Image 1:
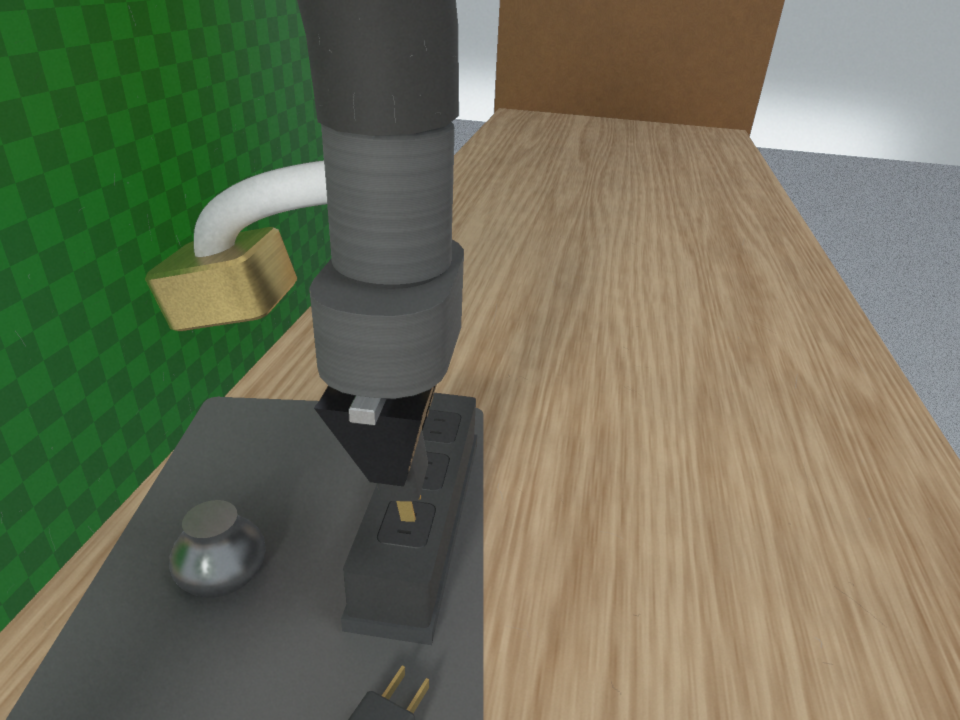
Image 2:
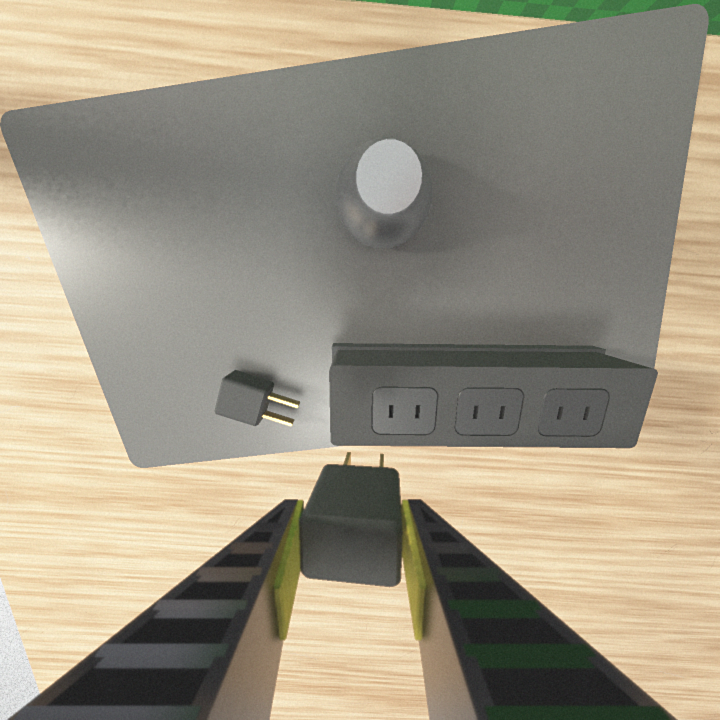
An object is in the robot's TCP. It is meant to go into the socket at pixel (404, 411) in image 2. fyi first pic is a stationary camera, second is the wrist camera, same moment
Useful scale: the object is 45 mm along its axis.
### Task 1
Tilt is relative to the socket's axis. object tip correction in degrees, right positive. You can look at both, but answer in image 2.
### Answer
-5
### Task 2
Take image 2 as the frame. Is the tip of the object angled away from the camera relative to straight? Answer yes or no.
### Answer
yes
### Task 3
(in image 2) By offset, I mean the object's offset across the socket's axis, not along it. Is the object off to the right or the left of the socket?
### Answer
It's off to the left.
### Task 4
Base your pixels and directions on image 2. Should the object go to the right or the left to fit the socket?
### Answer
It should go to the right.
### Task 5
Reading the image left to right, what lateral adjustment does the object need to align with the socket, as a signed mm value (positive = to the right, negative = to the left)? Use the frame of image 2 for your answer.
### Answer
+20.0 mm
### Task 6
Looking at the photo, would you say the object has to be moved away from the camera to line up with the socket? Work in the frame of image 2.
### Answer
No
